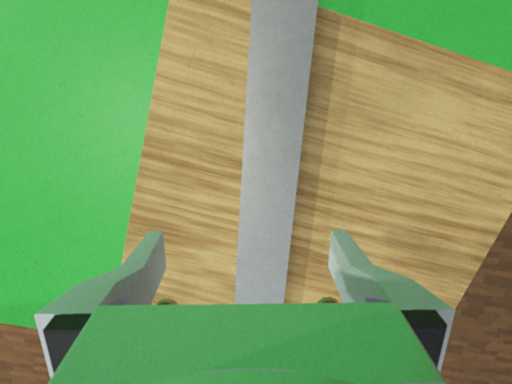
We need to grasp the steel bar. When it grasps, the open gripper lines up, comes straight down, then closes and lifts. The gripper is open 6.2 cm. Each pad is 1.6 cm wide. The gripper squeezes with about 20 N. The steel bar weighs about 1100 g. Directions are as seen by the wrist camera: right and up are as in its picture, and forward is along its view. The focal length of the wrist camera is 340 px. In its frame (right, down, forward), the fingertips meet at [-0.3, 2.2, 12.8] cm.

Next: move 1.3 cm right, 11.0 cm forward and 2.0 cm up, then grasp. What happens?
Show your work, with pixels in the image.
Open fingertips: [225, 194] and [313, 194]
Their height above the table: 1.0 cm
Way in: clear.
The fingers overlap it by 0.6 cm from their tips.
Width at the pads: 3.8 cm
Once gripped, the pads press on it head-on.
Weight: about 1100 g
Center of mass: [267, 193], 0.0 cm horizontally from the middle of where it's gripped
The pads can hold that.
Answer: It's held firmly, and lifts cleanly.
